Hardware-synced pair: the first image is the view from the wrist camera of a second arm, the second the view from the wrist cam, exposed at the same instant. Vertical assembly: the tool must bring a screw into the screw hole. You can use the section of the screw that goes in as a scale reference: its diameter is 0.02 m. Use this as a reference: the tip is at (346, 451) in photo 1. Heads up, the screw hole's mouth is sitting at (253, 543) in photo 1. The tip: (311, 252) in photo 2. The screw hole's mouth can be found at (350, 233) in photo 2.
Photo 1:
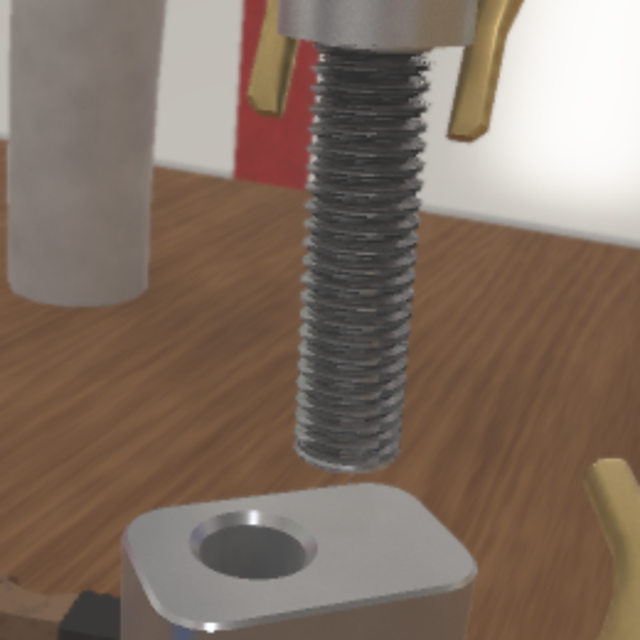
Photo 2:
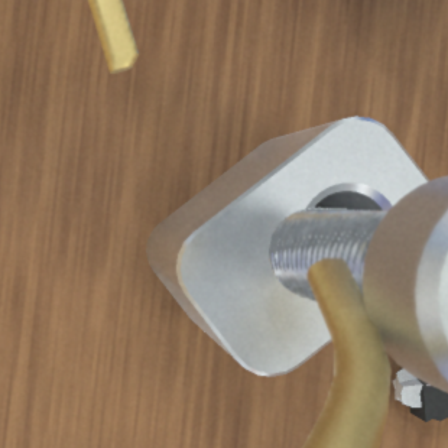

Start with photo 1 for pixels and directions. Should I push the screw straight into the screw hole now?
Not yet. Tilt the screw's back end 2.1° to the right, pivoting on its tip. Move the screw 15.8 mm to the left. Then slide it straight in.
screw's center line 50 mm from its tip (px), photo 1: (364, 181)
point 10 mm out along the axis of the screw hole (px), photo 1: (256, 498)
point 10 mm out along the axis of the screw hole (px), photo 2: (363, 234)
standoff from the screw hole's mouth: 21.6 mm
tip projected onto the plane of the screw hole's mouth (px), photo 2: (286, 247)
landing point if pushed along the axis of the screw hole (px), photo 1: (335, 551)
